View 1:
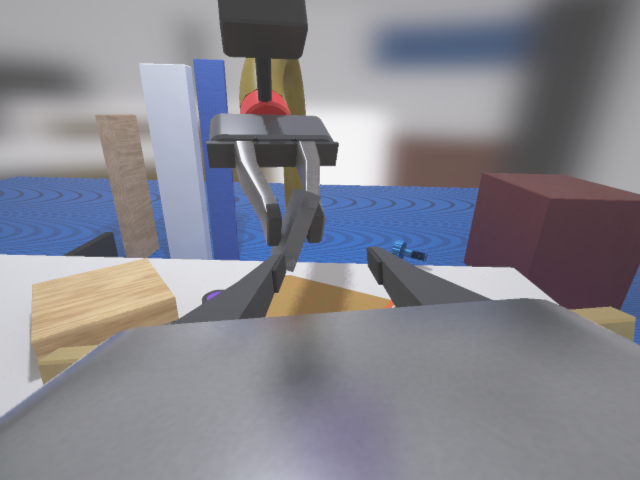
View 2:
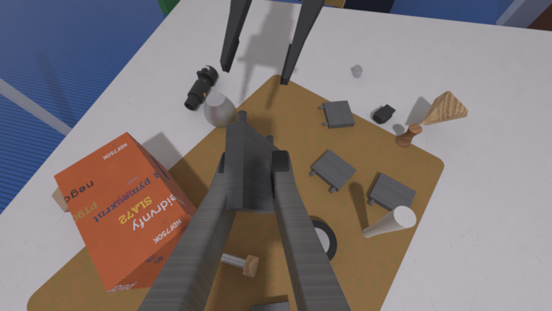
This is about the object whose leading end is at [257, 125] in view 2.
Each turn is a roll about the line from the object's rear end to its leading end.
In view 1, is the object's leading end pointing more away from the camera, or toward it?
toward

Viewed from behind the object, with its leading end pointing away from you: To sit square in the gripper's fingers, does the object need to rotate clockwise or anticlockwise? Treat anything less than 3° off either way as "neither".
clockwise

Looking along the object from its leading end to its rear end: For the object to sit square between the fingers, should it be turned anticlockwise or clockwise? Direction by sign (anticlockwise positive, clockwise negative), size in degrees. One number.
22

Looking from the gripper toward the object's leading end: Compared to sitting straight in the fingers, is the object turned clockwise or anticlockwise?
anticlockwise

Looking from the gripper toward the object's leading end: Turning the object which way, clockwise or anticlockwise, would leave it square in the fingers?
clockwise
